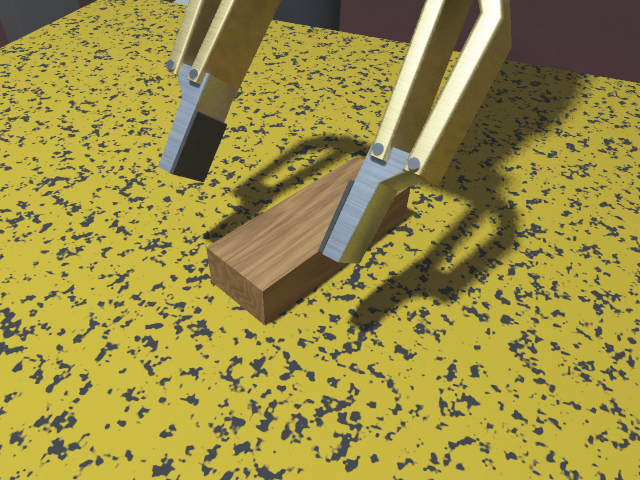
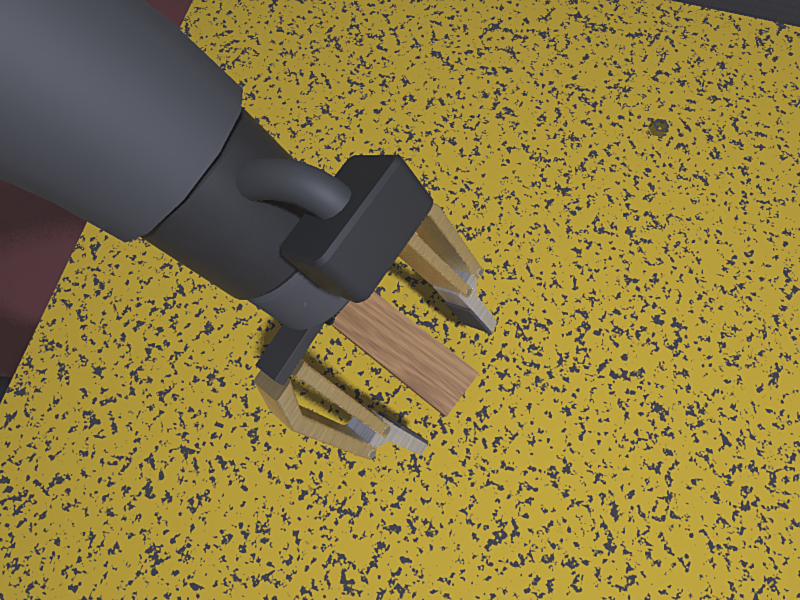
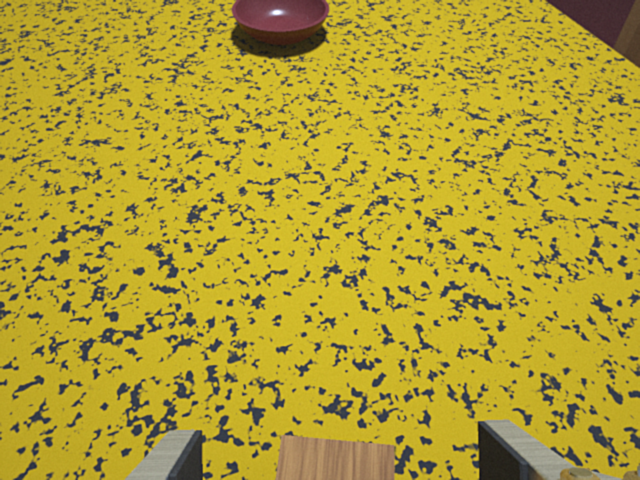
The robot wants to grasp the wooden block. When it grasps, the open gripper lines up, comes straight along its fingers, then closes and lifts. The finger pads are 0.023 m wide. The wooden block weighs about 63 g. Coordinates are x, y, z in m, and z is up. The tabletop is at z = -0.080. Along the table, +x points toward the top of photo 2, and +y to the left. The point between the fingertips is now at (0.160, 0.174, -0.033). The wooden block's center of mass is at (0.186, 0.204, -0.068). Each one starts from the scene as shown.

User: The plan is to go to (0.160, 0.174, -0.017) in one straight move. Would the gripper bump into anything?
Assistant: No

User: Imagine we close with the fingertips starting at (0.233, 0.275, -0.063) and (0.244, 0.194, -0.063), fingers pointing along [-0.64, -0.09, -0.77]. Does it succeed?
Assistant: No.

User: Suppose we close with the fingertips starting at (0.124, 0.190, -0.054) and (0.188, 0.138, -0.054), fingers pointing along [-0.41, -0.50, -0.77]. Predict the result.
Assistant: It's held firmly, and lifts cleanly.

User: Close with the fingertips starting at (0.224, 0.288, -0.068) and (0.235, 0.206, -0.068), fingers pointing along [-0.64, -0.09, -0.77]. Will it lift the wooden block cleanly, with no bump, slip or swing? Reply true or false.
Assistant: false

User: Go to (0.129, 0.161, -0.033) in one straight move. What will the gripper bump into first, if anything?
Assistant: Nothing

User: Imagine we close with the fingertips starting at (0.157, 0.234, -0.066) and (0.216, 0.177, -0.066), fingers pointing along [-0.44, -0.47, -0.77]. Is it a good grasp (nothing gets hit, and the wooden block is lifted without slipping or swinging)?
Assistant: Yes

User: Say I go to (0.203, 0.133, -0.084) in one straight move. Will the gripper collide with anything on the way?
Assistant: Yes.

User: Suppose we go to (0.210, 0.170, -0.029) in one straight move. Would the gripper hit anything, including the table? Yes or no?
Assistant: No

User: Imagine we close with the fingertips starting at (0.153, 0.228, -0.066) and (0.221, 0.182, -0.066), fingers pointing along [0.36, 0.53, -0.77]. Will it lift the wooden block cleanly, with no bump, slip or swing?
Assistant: Yes

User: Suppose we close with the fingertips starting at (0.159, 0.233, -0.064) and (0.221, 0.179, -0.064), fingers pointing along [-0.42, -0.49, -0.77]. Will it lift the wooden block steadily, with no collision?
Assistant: Yes

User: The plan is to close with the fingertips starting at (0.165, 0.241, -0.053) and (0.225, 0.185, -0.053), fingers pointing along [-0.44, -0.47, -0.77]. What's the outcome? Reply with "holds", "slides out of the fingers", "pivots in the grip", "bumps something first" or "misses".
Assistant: holds

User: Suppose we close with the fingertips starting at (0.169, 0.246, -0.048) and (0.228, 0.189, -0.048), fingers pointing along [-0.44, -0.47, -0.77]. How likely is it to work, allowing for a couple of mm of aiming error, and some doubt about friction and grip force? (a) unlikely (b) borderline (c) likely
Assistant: b
